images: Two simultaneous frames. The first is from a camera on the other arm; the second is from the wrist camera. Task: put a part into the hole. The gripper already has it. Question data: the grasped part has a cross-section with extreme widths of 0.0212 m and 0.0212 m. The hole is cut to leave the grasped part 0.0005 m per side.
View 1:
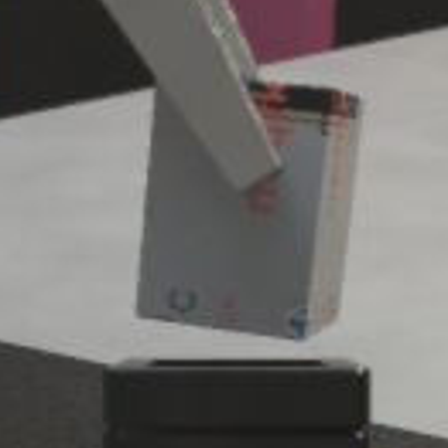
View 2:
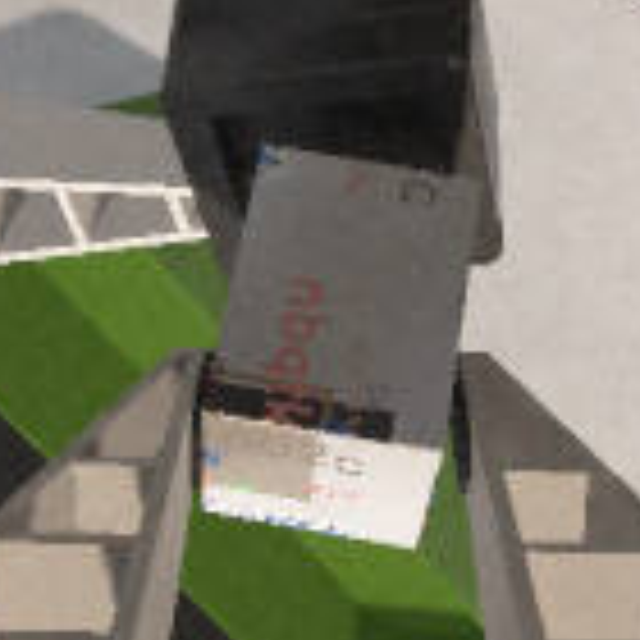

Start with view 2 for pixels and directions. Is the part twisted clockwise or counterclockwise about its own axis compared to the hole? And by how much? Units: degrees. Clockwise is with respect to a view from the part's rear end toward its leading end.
clockwise, 15.2 degrees
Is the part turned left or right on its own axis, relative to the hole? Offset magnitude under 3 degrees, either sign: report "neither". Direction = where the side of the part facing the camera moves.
right
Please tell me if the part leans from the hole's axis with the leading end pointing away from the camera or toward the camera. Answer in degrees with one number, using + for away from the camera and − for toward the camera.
-7.6
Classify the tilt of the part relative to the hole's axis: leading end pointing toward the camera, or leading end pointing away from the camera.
toward
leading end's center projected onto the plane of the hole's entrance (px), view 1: [241, 362]
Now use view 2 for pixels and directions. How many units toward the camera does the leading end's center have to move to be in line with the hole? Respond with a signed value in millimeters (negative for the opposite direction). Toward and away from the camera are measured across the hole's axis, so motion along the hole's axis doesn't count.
-0.1
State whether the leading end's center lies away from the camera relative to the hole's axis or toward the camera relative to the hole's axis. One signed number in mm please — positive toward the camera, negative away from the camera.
0.1
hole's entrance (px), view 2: [337, 182]
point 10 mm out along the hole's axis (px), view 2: [333, 255]
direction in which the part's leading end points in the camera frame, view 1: [-0.10, 0.97, 0.21]
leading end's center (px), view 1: [241, 319]
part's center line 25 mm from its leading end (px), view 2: [323, 441]
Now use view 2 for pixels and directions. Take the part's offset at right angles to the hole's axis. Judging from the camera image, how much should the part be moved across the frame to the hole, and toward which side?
2.9 mm toward the left
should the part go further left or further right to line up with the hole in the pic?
further left
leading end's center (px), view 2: [363, 222]
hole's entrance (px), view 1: [237, 363]
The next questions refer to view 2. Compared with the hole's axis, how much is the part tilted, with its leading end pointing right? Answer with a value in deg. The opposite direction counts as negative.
6.7
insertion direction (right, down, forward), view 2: [0.07, -0.76, 0.64]
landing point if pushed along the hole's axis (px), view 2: [365, 182]
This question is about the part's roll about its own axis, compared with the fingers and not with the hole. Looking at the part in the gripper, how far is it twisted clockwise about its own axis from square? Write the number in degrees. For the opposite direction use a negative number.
3.2
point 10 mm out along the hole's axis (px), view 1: [237, 283]
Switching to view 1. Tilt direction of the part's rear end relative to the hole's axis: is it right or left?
right
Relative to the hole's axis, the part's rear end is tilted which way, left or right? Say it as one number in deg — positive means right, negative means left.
5.9
